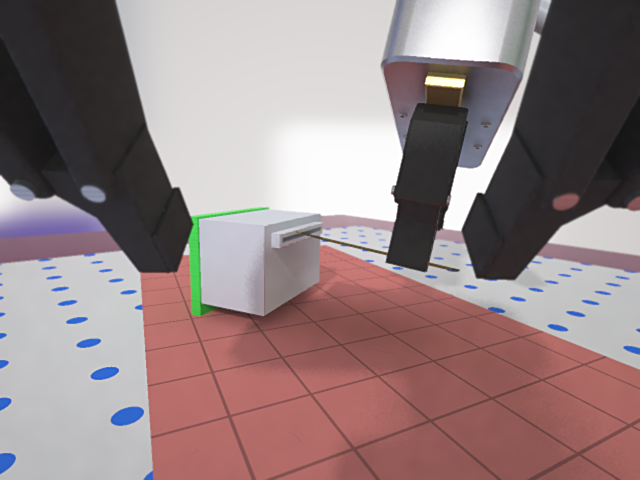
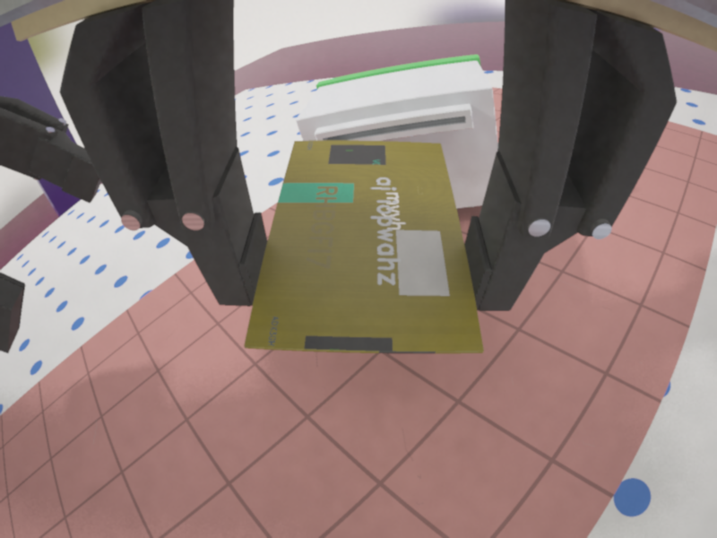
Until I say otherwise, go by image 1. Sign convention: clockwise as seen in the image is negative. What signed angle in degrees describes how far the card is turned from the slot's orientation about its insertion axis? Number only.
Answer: -14
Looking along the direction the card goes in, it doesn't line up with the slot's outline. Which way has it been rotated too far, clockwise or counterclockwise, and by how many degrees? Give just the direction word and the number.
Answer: clockwise 14
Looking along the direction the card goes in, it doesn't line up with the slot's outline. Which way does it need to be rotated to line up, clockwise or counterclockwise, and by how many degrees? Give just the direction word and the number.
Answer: counterclockwise 14
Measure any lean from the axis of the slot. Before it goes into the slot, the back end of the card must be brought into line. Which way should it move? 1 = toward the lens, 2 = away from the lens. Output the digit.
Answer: 1
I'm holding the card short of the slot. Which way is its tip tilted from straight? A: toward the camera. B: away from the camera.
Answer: A
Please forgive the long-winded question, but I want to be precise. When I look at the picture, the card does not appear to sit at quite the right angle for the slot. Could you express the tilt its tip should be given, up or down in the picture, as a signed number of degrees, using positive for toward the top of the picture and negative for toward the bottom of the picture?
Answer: -7°
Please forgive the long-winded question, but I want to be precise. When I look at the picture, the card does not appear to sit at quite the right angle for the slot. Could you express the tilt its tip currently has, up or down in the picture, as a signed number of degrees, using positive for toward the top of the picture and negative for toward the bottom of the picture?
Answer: +7°
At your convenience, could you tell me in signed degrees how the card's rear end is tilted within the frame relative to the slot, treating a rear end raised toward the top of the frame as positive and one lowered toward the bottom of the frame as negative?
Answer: -7°
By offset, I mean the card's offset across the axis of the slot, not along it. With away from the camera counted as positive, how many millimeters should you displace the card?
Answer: 8.7 mm
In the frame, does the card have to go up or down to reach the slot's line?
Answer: It has to go up in the frame.
